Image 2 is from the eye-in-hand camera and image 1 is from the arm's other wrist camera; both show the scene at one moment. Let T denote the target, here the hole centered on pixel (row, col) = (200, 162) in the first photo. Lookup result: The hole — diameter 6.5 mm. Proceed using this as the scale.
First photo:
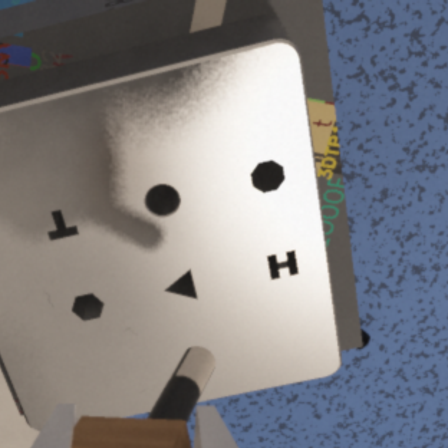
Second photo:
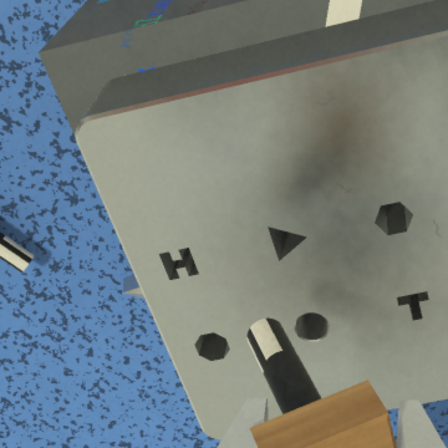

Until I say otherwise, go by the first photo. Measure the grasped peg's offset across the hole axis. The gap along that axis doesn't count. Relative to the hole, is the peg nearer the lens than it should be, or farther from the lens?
Farther
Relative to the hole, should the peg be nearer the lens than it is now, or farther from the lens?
Nearer
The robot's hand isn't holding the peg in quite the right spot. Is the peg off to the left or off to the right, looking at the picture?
It's off to the right.
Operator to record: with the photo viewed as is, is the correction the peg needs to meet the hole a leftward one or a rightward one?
Leftward
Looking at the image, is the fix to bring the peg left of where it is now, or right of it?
The fix is to bring it left.
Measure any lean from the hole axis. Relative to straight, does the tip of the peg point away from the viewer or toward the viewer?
away
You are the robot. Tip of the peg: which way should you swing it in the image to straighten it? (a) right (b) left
b
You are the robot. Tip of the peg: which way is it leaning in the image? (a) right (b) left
a
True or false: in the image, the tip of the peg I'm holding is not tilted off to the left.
True
